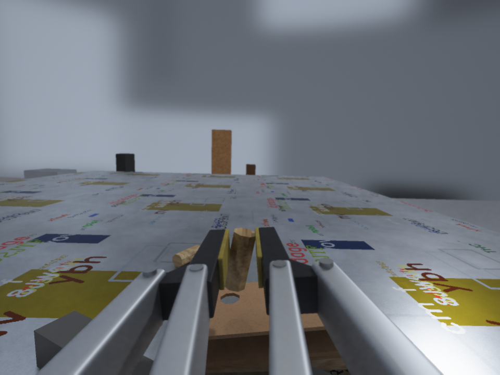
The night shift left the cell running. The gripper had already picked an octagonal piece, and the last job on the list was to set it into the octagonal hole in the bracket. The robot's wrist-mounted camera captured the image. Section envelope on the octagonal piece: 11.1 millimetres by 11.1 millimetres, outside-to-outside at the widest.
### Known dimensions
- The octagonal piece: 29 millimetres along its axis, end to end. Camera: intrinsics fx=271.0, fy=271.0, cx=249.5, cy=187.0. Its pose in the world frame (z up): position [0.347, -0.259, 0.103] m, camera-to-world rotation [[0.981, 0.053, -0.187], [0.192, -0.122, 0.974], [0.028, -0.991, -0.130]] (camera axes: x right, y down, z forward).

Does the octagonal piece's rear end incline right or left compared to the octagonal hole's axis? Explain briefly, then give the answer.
Tip at (234, 284)
20 mm back along its center line: (241, 249)
If it were straight, that would be at (231, 247)
The difference has a component of 9.6 px right
At about 1.99 px/mm, that's 9.6 / 1.99 = 4.8 mm
Its rear end leans asin(4.8 / 20) = 14° that way, so its tip points left
Answer: right
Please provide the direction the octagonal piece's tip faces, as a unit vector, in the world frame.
[-0.18, 0.02, -0.98]
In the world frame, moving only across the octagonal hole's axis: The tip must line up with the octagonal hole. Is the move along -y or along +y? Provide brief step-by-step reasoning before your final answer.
Move right ≈ -2.7 mm, along [0.96, 0.29, 0.08]
Move farther from the camera ≈ 16.7 mm, along [-0.29, 0.96, 0.00]
y: -2.7 × 0.29 + 16.7 × 0.96 = 15.2 mm
Answer: +y
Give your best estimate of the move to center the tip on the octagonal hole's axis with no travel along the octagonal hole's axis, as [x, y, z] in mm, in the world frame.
[-7.3, 15.2, -0.2]
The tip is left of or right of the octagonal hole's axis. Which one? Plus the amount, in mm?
right, 2.7 mm
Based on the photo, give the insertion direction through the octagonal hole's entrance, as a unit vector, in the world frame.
[0.07, 0.02, -1.00]
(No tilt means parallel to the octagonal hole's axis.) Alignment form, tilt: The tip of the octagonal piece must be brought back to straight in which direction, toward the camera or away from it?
The tip must be brought back 5° toward the camera.
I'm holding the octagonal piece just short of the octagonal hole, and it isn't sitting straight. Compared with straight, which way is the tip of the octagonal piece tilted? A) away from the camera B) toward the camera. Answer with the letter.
A
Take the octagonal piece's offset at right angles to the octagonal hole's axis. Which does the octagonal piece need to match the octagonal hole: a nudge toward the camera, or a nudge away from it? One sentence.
It needs a nudge away from the camera.
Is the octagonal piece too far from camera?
No
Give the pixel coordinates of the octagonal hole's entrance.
(229, 298)
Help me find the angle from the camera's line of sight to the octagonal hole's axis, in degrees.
60°
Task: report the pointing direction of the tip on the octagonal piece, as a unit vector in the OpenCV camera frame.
[-0.20, 0.96, 0.19]
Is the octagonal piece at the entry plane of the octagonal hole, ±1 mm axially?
no
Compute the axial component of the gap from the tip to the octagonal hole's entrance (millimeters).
16.6 mm
